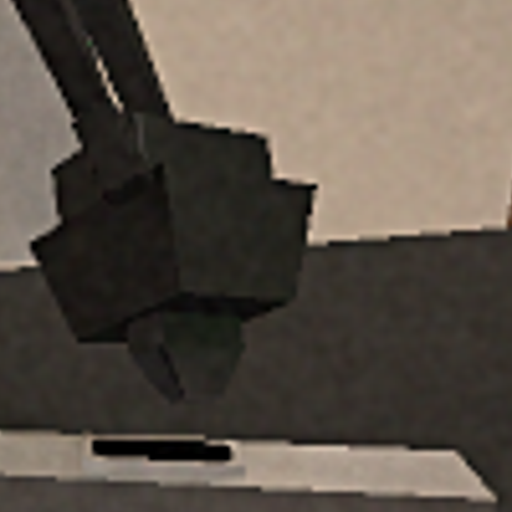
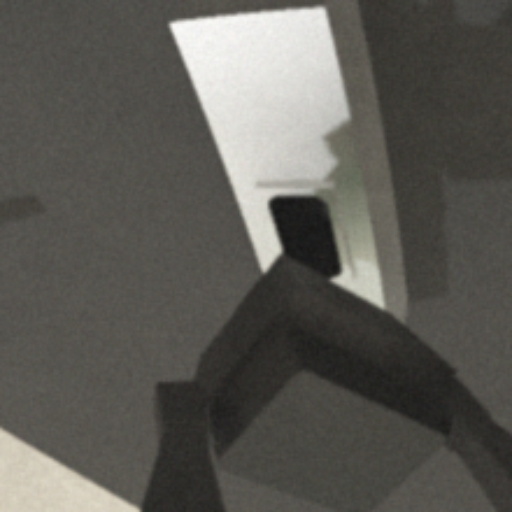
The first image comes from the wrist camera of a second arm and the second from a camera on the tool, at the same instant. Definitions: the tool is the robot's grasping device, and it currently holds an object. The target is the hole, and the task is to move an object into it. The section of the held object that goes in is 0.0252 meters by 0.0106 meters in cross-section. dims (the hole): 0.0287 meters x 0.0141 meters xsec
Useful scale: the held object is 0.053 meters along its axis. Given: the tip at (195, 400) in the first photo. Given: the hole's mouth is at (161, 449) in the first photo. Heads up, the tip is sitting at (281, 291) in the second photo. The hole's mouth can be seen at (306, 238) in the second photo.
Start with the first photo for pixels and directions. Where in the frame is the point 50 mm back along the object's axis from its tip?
(161, 168)
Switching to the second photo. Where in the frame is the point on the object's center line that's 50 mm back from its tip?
(331, 441)
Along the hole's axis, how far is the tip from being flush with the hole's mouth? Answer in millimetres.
12 mm
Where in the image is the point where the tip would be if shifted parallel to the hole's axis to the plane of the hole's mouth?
(291, 253)
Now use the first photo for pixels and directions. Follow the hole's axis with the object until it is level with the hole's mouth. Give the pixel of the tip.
(189, 457)
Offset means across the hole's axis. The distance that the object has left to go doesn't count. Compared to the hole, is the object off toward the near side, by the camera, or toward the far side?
Toward the near side, 4 mm.
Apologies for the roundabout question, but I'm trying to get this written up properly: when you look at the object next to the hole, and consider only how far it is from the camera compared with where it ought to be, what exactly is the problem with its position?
It's too close to the camera
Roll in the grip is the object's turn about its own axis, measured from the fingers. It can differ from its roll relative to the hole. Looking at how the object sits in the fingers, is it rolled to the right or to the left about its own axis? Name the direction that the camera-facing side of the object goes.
left
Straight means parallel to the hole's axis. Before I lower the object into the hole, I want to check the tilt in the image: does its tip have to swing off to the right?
No
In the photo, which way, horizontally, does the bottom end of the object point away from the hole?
Right
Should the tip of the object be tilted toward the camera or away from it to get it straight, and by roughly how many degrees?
Away from the camera, 27°
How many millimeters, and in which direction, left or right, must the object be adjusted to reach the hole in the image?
6 mm, left
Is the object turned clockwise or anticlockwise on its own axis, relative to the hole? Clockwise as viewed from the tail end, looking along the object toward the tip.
anticlockwise
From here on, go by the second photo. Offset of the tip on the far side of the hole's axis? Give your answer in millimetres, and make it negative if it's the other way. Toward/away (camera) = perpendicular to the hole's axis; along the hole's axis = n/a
+7
